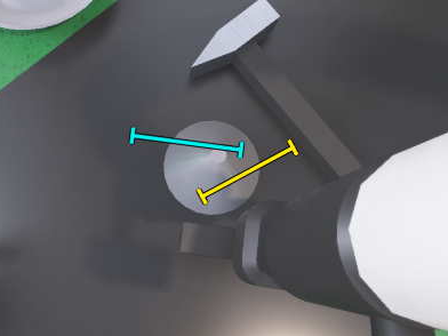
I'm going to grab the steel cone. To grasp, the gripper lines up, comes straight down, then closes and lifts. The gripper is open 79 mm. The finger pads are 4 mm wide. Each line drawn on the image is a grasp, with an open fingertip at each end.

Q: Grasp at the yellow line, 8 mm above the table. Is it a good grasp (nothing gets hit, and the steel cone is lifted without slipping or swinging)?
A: No.
